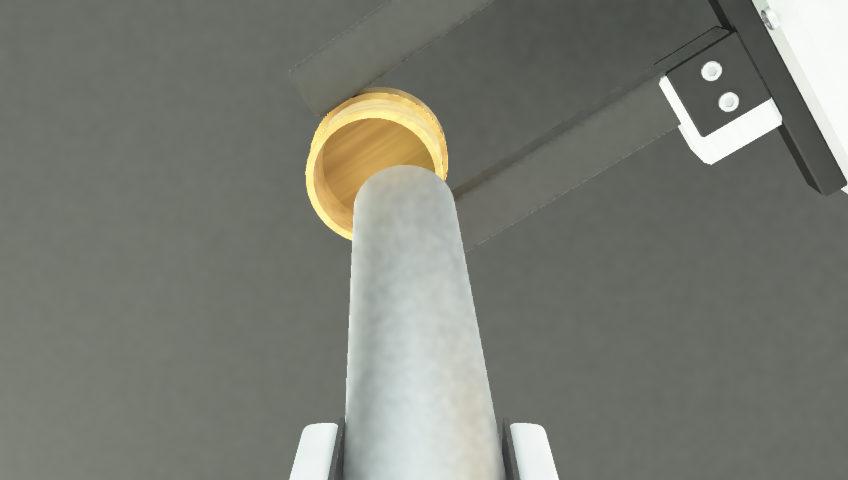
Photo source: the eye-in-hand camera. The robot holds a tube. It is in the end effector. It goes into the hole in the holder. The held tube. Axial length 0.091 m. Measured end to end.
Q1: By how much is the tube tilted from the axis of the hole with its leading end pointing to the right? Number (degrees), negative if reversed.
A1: -3.2
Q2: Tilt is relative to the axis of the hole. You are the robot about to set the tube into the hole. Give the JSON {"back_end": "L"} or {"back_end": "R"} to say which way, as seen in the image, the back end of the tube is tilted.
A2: {"back_end": "R"}
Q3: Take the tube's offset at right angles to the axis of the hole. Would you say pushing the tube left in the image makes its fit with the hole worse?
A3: No
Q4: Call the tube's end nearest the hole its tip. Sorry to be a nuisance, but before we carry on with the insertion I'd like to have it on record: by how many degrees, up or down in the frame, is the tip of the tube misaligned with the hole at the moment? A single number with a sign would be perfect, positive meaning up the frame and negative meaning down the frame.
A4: +13.3°
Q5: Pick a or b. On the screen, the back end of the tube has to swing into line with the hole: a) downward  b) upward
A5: b
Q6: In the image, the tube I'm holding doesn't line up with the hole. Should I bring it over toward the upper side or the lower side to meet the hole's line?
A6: upper
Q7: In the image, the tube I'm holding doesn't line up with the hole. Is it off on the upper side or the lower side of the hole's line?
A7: lower
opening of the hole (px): [374, 179]
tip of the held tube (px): [404, 211]
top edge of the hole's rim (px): [373, 117]
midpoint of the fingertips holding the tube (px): [423, 436]
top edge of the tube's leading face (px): [404, 164]
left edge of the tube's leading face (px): [353, 212]
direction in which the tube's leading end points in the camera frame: [-0.06, -0.51, 0.86]
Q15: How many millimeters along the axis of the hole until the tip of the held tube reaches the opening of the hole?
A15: Hard to tell when looking along the axis: about 1 to 20 mm. A look from the side would settle it.
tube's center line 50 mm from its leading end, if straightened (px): [397, 293]
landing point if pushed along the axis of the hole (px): [404, 205]
